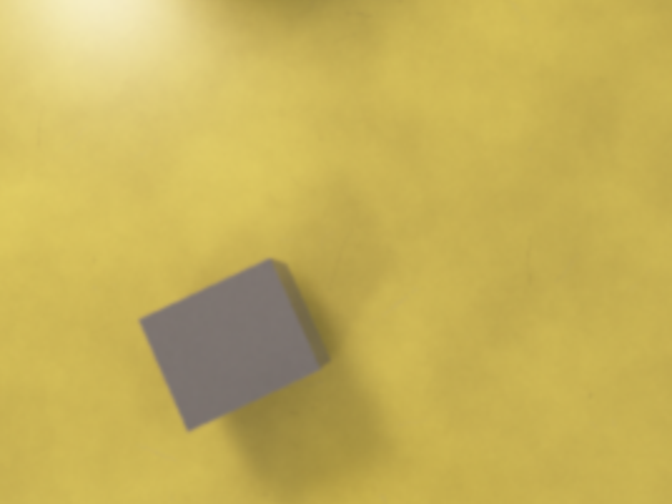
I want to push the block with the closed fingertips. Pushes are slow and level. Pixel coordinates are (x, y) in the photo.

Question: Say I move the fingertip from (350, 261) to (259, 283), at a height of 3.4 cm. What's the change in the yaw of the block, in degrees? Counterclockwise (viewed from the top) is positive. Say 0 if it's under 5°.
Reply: 19
